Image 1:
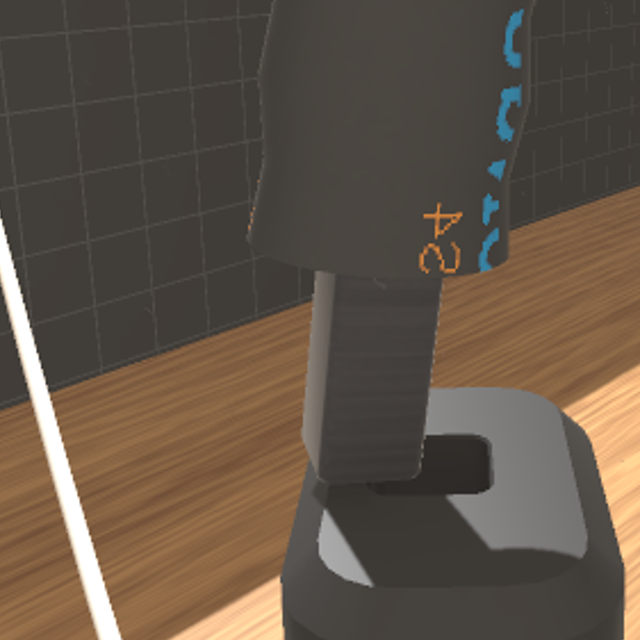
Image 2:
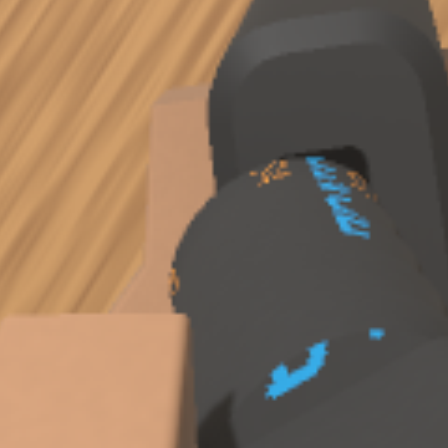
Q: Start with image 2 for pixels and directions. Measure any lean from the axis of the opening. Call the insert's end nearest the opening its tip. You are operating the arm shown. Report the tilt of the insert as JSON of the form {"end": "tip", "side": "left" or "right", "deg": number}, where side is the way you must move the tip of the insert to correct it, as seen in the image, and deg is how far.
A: {"end": "tip", "side": "right", "deg": 7}
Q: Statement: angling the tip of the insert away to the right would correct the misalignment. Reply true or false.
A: true
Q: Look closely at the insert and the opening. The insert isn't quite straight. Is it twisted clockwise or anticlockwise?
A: anticlockwise
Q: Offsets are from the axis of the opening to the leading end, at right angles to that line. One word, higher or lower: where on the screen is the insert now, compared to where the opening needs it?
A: lower
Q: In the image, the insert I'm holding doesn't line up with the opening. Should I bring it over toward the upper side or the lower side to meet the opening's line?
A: upper
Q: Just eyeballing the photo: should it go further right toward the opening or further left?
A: It should go further right.
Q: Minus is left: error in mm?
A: -4.0 mm
